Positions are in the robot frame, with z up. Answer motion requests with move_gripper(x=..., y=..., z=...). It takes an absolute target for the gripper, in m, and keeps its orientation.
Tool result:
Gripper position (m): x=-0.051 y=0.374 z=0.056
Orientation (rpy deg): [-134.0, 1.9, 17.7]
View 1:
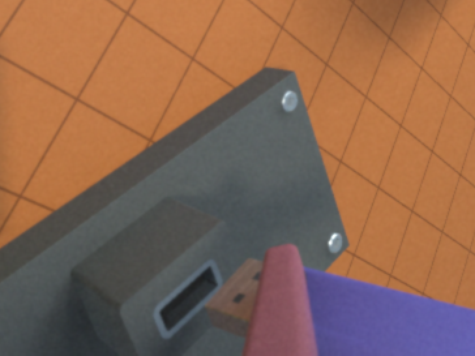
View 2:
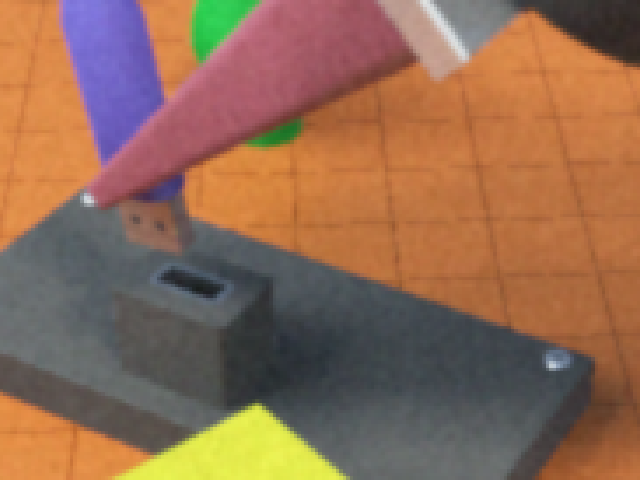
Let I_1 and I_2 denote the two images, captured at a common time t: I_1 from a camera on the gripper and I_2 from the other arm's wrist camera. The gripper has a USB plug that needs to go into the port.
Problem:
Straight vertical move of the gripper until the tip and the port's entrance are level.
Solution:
move_gripper(x=-0.051, y=0.374, z=0.046)
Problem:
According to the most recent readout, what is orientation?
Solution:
[-134.0, 1.9, 17.7]
